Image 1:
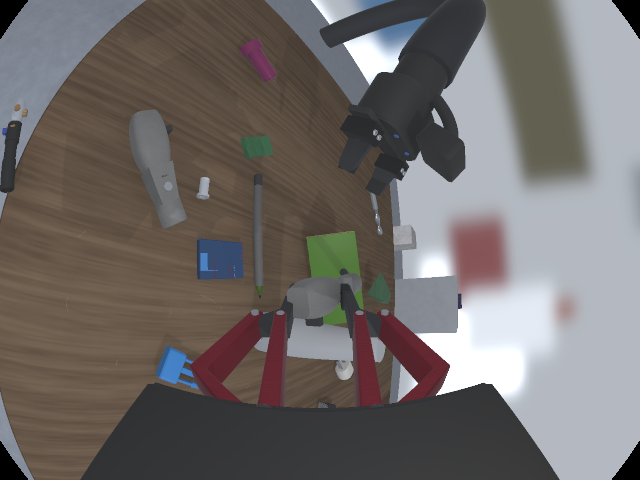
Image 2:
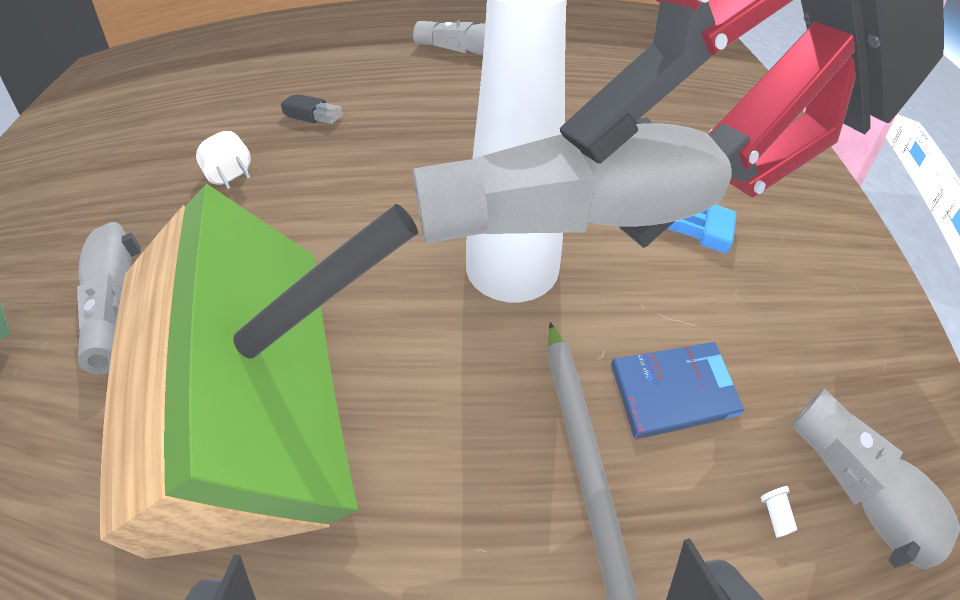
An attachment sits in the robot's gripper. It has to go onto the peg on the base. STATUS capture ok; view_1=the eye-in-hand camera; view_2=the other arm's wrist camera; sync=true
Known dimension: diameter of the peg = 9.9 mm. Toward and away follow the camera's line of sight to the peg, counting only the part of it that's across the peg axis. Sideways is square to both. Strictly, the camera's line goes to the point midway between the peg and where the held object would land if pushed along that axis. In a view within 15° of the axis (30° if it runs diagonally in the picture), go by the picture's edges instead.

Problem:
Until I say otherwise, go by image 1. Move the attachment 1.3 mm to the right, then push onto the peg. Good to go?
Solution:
No. That move goes the wrong way. Swing the attachment's rear end 31° to the right, pivoting on its leading end. Move the attachment 1.3 mm to the left. Then guide it straight on.
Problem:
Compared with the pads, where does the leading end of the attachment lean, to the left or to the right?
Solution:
right
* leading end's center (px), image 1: [352, 283]
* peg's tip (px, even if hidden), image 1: [350, 282]
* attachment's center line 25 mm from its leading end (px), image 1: [340, 287]
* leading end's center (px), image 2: [418, 206]
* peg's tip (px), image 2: [406, 219]
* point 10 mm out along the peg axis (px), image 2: [436, 197]
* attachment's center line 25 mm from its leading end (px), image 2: [512, 191]
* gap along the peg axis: 5.1 mm
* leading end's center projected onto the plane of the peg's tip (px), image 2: [403, 217]
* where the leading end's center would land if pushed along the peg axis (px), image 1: [351, 282]
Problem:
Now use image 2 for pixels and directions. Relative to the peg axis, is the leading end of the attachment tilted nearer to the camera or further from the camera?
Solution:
nearer
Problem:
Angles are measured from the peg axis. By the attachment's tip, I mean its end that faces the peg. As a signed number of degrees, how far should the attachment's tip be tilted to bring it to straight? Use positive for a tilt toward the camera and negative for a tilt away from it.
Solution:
-16°
